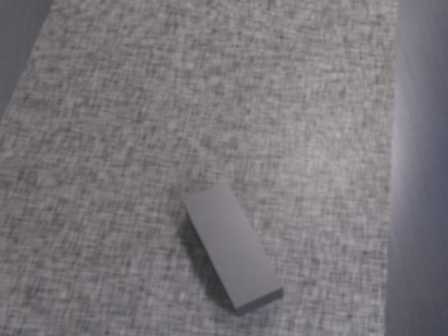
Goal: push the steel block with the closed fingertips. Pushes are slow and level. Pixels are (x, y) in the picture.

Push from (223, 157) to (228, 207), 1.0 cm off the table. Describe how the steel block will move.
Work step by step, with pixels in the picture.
In the picture, it goes mostly down.
The center of mass is at (232, 247).
The push's line passes through the center of mass.
Pushing down, through the center of mass, slides it with almost no turn.
Answer: It slides along with almost no turn.
